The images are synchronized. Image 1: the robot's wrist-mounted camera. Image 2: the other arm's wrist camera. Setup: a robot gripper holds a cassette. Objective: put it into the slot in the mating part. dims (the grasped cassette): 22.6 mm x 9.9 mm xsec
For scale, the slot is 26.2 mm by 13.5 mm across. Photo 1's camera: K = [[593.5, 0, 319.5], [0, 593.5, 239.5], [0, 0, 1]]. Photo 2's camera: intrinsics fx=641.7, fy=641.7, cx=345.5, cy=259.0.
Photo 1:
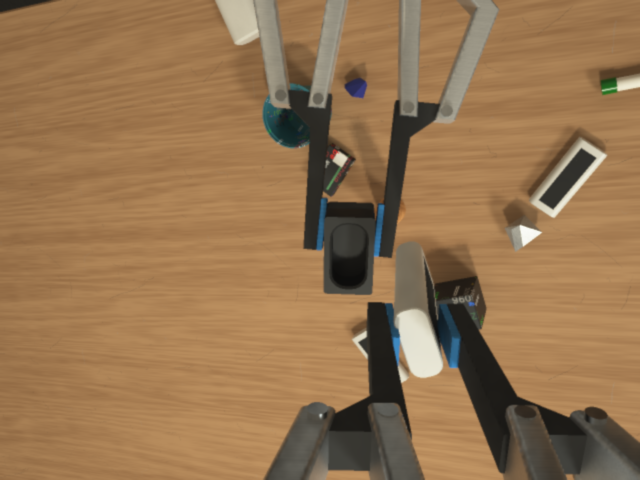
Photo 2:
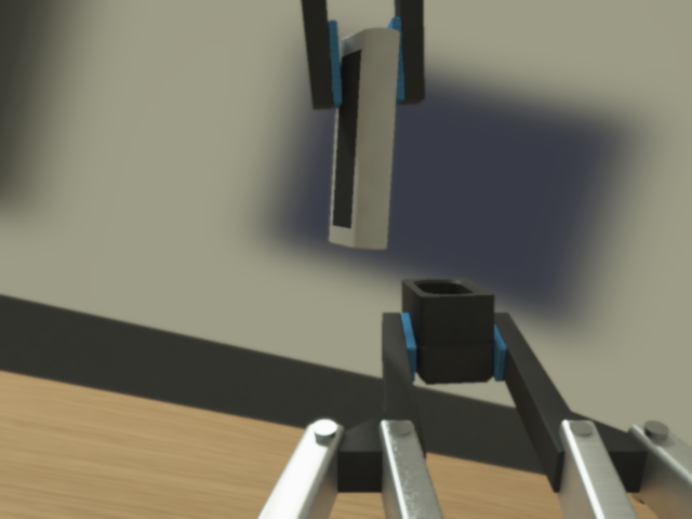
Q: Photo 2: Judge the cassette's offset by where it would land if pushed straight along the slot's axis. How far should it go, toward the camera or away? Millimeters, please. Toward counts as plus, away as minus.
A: -4.5 mm

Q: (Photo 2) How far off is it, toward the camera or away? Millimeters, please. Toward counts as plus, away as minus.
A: +4.5 mm

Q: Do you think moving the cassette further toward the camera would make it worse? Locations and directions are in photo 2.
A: Yes

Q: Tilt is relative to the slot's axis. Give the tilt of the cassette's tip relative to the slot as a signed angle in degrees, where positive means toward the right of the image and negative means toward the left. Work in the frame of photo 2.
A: -4°

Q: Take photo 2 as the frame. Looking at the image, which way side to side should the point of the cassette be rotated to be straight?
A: Right

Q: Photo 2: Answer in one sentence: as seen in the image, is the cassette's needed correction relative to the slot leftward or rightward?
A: Its needed correction is rightward.

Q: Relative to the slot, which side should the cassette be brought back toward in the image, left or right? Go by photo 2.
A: Right
